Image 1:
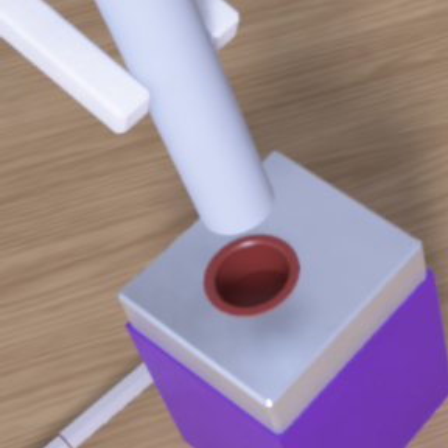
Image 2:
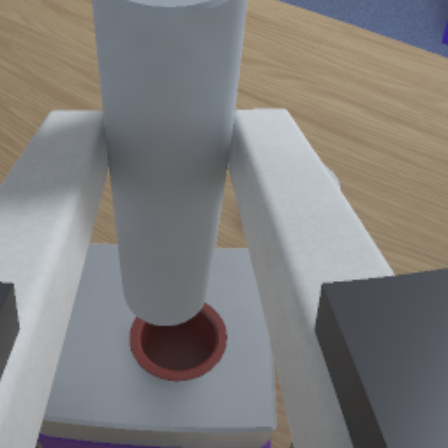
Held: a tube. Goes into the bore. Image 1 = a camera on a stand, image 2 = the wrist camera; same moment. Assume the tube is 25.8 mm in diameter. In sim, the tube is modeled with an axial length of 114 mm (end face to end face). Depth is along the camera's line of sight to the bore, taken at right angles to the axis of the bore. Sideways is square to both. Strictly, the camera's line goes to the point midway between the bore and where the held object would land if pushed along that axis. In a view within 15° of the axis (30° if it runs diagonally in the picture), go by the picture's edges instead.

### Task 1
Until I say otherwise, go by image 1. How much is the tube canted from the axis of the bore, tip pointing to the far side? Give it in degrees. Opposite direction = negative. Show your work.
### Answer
If it were straight, the tube would be seen about 38° from end-on
It's seen about 42° from end-on
Its tail end leans 42 - 38 = 4° to the far side, so its tip points to the near side
=> -4
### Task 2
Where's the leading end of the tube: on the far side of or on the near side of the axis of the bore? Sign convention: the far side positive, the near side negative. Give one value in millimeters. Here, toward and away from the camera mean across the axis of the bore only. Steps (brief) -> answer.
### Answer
Image 1: tip at [237, 204], bore at [251, 273]
Image 2: tip at [165, 287], bore at [178, 336]
Let g be the gap along the axis, d the offset away from image 1's camera, and s the offset to the right in image 1
s ≈ 3.3 mm
In image 1 it looks 24.2 mm out along the axis: 0.57 g + 0.82 d = 24.2
In image 2 it looks 15.1 mm out along the axis: 0.44 g - 0.78 d + 0.44 s = 15.1
Solving: g = 37.3 mm, d = 3.6 mm
=> 3.6
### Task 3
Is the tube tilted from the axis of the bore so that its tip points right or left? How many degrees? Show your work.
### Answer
Tip at [237, 204]
50 mm back along its center line: [195, 109]
If it were straight, that would be at [206, 114]
The difference has a component of 9.5 px left
At about 3.26 px/mm, that's 9.5 / 3.26 = 2.9 mm
Its tail end leans asin(2.9 / 50) = 3° that way, so its tip points right
=> Right, 3 degrees
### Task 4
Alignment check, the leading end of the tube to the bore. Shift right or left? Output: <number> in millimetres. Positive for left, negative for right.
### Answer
3.3
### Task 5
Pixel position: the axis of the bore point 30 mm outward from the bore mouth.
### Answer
[235, 227]
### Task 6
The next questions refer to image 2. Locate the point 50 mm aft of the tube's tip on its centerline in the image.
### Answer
[167, 196]
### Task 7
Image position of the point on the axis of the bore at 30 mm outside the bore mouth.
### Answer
[180, 295]
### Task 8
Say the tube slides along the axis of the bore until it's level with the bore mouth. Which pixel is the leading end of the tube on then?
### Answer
[165, 339]
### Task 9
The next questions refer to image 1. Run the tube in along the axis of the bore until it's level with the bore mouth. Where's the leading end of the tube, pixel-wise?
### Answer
[257, 262]
